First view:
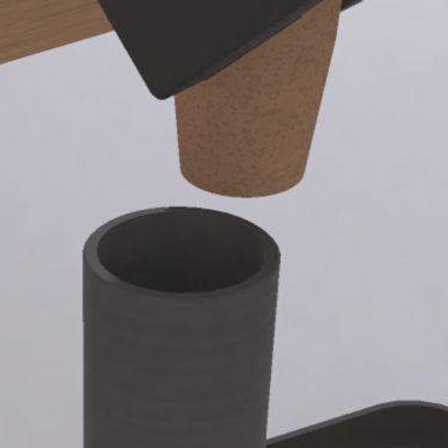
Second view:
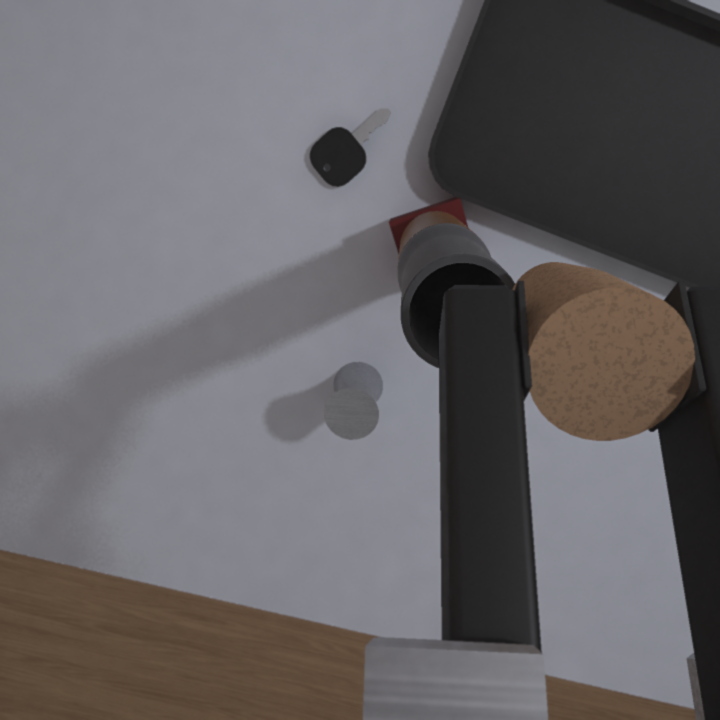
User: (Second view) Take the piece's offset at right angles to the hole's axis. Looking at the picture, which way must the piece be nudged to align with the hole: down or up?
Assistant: Down

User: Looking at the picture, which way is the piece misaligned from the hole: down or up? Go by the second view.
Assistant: Up

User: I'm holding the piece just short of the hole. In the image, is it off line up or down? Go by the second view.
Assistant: up

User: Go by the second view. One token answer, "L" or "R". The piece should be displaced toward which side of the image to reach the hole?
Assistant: L

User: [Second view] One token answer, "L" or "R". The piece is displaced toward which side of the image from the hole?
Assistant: R
